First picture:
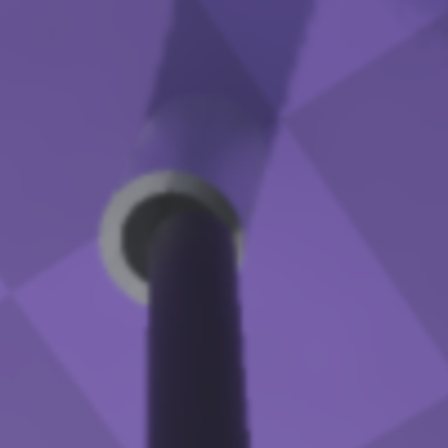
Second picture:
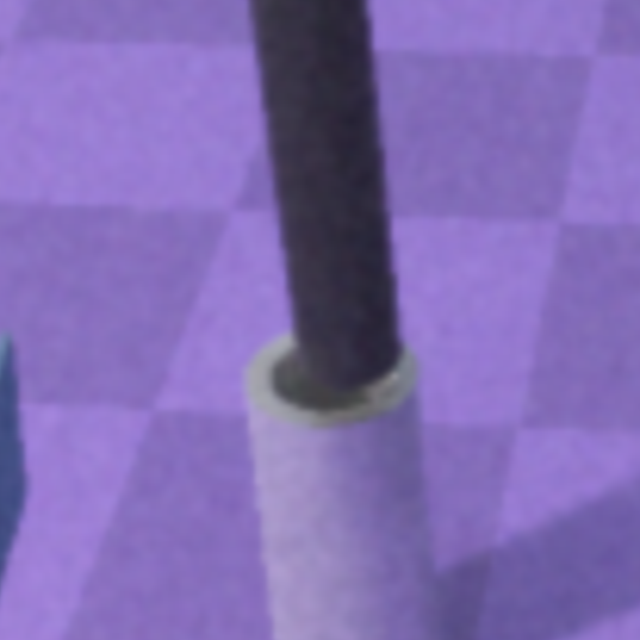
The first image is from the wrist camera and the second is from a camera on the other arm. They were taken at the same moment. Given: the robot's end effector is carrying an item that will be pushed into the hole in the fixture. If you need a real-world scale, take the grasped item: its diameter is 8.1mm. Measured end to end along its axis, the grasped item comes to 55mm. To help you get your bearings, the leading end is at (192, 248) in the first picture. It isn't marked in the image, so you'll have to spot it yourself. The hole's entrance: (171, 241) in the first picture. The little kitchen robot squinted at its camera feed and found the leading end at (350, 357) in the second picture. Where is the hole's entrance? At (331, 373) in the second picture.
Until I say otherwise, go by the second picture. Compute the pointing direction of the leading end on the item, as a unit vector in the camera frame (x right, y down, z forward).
[0.05, 0.74, 0.67]
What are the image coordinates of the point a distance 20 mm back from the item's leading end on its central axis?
(327, 159)
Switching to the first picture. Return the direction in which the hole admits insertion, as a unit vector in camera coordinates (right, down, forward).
[0.12, -0.34, 0.93]
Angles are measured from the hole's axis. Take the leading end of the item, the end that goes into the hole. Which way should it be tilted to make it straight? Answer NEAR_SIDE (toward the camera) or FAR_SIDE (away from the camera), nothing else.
FAR_SIDE
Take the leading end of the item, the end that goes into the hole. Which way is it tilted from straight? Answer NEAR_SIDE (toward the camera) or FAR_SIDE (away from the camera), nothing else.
NEAR_SIDE
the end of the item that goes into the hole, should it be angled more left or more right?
right
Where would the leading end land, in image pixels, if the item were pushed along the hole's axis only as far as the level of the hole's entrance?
(194, 241)
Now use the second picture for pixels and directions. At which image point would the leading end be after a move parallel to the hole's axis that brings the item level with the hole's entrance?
(352, 383)
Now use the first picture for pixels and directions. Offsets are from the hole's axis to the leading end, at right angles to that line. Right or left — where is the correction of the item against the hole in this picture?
Left
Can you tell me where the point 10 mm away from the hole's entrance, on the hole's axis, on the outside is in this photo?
(159, 274)
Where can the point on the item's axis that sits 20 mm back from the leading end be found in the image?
(195, 347)
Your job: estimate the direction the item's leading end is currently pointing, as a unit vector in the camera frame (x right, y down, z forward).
[0.01, -0.45, 0.89]
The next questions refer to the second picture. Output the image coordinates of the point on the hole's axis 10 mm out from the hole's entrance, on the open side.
(321, 265)
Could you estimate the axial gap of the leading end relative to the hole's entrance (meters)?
0.0024
